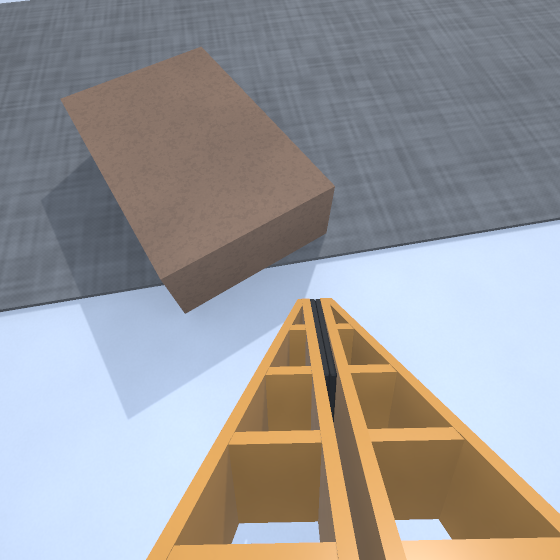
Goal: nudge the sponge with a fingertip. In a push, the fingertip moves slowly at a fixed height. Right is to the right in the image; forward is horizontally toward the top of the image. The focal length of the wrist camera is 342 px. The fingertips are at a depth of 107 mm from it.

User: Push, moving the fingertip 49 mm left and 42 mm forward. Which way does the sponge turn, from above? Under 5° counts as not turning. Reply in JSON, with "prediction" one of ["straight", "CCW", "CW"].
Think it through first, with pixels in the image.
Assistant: The push goes from (314, 322) to (175, 215).
In the image, it goes mostly left.
The center of mass is at (194, 166). Projected to the push's height, it's at (190, 155).
The push's line passes below the center of mass.
Pushing left, below the center of mass, turns it clockwise.
Answer: {"prediction": "CW"}
